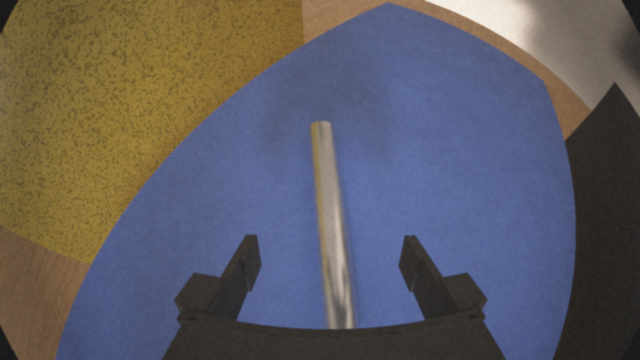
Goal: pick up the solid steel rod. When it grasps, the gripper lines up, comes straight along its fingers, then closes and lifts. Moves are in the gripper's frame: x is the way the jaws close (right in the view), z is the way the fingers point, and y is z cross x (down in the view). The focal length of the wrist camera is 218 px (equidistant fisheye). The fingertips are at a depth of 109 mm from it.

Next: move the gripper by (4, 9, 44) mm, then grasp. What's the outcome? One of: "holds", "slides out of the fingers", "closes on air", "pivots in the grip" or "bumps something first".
holds

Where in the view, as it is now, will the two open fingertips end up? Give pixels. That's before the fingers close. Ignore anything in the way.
(282, 226) and (386, 226)

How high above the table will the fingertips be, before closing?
12 mm
